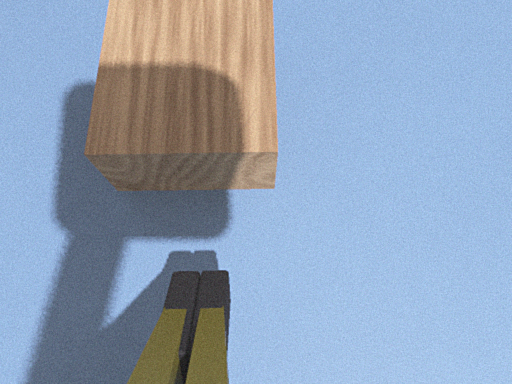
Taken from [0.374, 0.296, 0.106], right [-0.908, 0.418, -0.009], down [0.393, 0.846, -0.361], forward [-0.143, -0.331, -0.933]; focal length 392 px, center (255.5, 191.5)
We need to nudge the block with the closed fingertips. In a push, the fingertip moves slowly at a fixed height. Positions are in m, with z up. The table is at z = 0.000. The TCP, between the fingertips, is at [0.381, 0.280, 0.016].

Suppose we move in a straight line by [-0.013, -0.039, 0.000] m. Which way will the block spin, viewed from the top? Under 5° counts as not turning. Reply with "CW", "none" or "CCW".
none

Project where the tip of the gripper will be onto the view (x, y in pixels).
[194, 126]
